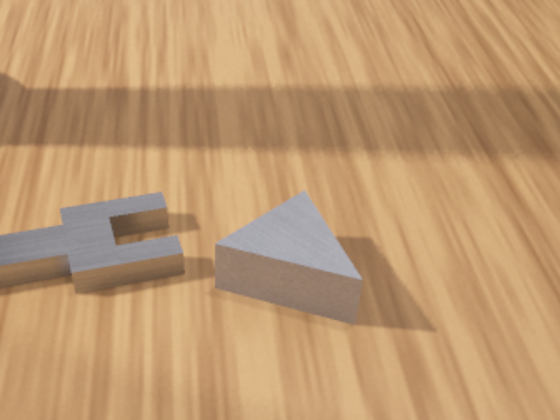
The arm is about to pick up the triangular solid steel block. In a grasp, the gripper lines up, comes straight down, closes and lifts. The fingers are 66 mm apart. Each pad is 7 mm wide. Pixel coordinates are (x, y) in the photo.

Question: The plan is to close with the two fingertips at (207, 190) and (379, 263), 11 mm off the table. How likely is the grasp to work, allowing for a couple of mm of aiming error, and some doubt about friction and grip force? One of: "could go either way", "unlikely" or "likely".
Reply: could go either way
